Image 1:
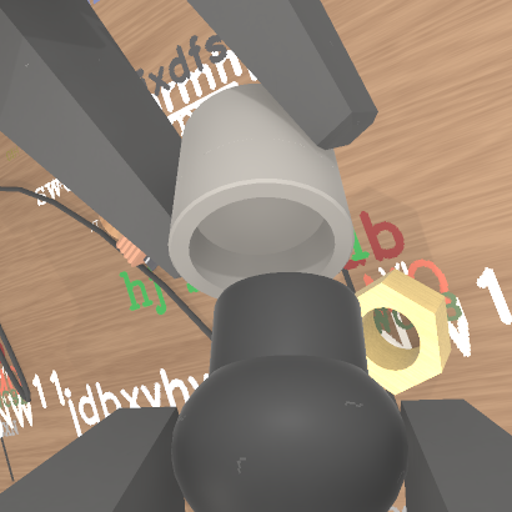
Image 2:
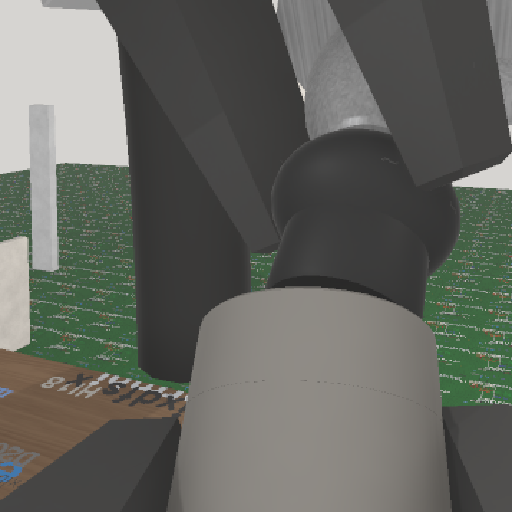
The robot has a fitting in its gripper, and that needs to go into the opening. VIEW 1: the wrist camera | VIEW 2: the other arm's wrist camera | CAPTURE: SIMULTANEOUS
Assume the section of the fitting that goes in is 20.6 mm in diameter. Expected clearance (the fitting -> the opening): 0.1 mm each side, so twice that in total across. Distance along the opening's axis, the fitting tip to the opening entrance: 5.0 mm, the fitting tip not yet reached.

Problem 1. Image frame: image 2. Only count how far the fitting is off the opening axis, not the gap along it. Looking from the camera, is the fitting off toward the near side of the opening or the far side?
Far side
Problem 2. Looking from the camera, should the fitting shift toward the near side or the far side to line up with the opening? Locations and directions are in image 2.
Near side
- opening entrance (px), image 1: (262, 250)
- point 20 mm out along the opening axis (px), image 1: (270, 388)
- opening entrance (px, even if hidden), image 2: (316, 338)
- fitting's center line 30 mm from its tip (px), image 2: (376, 151)
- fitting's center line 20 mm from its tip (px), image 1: (290, 469)
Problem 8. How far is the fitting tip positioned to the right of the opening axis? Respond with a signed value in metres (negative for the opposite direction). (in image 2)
0.0026
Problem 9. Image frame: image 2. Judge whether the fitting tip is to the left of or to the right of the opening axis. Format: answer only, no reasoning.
right
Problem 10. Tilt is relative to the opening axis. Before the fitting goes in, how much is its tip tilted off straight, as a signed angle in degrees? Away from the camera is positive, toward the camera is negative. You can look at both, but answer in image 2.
-4°
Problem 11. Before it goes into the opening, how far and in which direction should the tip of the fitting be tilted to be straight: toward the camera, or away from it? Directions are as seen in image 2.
4° away from the camera
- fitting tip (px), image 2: (339, 320)
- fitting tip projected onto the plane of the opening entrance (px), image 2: (338, 360)
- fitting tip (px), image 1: (287, 304)
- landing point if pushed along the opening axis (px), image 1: (284, 275)
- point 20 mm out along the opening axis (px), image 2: (323, 193)
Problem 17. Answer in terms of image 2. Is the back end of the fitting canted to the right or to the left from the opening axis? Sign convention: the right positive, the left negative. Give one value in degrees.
11
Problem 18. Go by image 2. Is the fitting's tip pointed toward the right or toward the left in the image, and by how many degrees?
Toward the left, 11°
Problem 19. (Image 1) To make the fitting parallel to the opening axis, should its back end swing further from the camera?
no
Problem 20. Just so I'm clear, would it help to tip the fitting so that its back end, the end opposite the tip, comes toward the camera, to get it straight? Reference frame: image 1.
Yes
